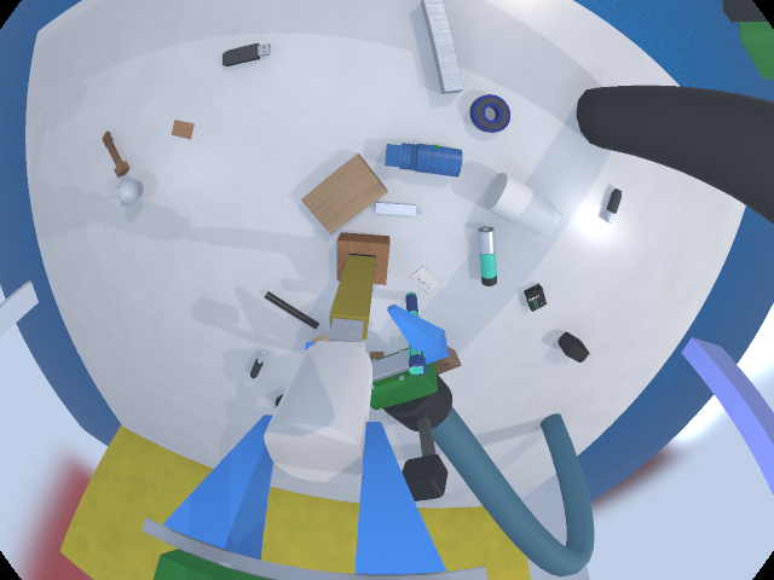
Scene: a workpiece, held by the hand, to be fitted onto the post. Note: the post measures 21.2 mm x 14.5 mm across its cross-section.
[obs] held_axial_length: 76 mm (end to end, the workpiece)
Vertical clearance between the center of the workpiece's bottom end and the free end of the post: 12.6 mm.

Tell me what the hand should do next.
Swing the workpiece's back end 2.8° right and 11.4° to the far side, pivoting on its leading end. Roll it 5.0° clockwise, as seen from its back end. Shift the workpiece 4 mm to the far side. Then push it straight on.

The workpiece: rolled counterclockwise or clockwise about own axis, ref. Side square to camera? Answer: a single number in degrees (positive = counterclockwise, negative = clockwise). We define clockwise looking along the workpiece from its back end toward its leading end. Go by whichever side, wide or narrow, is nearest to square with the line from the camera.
17.9

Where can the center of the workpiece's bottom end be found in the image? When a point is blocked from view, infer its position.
[341, 357]

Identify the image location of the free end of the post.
[344, 348]

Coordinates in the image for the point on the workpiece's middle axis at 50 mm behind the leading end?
[325, 413]

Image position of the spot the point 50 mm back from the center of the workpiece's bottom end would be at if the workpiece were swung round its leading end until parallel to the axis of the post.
[328, 426]

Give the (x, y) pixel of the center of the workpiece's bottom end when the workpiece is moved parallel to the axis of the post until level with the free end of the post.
[344, 343]
